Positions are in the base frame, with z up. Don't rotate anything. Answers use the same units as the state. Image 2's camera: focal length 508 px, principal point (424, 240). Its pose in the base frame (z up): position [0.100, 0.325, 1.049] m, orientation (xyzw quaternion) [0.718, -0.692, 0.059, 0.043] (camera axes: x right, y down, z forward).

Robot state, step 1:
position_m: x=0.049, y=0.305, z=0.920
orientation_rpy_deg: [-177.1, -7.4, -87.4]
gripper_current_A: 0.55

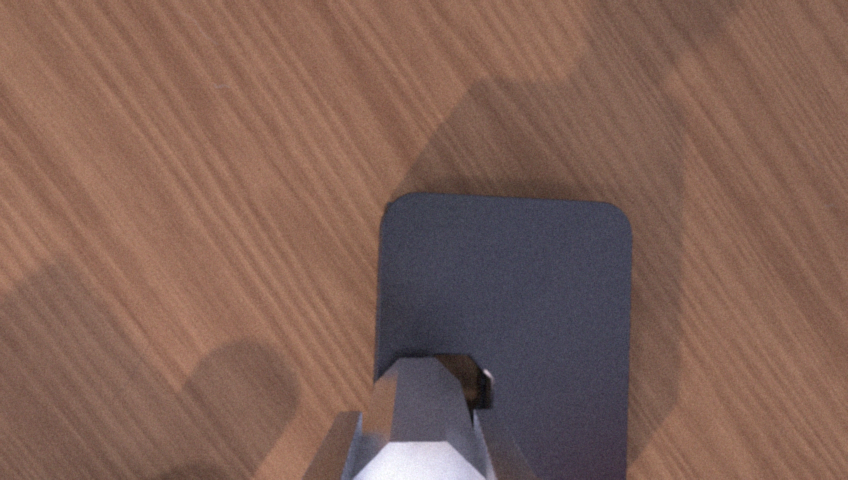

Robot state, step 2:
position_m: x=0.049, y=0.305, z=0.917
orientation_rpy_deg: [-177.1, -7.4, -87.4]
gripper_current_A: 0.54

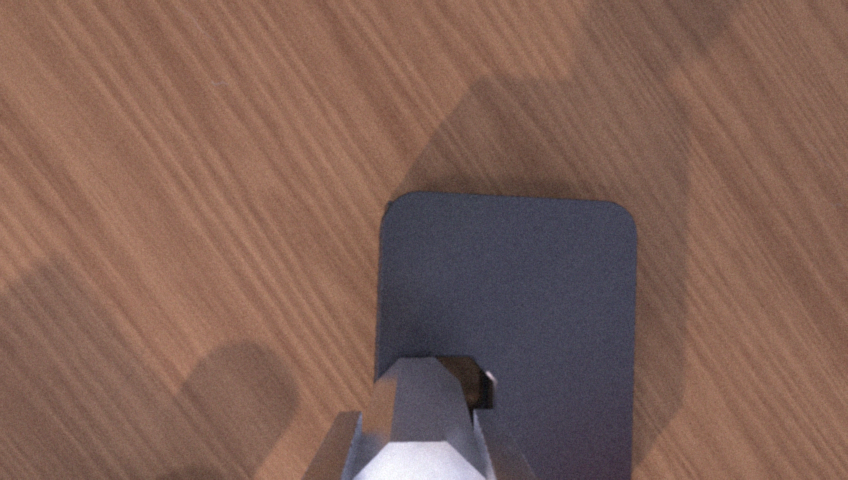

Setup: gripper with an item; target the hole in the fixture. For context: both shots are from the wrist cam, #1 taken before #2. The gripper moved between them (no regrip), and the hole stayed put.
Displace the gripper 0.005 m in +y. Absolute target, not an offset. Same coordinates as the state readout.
x=0.049, y=0.310, z=0.917
